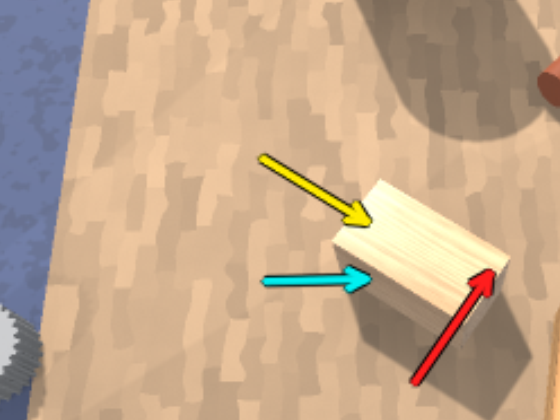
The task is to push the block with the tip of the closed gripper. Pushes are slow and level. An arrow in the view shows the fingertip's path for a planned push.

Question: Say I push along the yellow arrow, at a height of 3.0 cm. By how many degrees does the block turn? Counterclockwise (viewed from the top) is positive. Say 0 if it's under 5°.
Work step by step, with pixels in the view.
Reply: The push goes from [262, 158] to [366, 221].
In the view, it goes mostly right.
The center of mass is at [421, 266]. Projected to the push's height, it's at [420, 254].
The push's line passes through the center of mass.
Pushing right, through the center of mass, slides it with almost no turn.
Answer: 0
